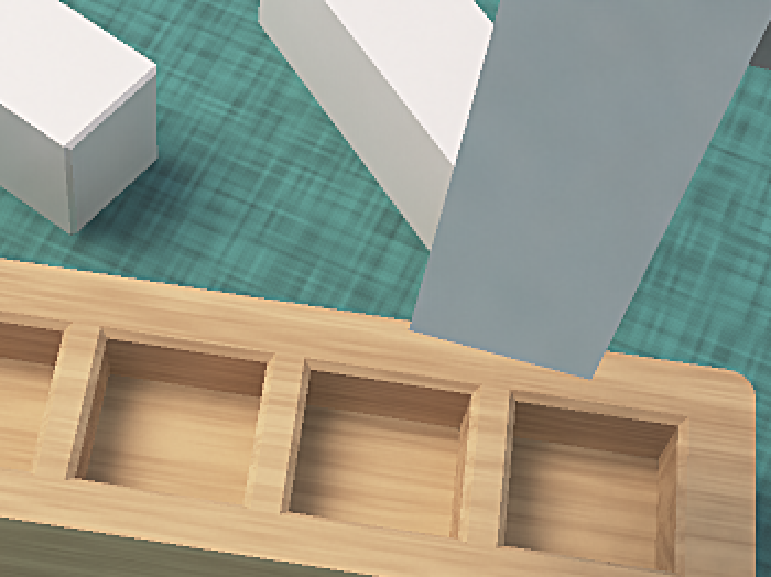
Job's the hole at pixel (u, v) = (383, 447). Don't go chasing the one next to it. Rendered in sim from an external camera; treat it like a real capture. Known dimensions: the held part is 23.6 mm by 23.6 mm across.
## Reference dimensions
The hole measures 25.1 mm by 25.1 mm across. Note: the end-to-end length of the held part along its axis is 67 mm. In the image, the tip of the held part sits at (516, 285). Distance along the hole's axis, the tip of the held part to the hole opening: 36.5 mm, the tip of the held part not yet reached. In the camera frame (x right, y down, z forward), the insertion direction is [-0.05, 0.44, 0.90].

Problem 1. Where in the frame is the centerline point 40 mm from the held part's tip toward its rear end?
(600, 62)

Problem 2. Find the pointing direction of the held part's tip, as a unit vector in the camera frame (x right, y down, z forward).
[-0.06, 0.44, 0.90]

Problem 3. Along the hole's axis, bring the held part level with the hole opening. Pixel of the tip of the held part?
(465, 428)

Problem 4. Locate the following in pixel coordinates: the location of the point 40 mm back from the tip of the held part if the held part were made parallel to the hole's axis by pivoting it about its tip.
(596, 61)

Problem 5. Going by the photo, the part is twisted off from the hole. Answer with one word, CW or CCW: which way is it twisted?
CW

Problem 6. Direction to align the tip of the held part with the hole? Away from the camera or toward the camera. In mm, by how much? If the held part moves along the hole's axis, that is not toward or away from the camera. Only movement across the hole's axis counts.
Toward, 7.4 mm

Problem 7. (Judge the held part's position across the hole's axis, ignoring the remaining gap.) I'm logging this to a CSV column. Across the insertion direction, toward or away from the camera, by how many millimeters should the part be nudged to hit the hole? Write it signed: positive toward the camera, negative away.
7.4

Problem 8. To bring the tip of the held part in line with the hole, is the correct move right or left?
Left

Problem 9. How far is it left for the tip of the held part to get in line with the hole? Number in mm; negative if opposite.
10.9
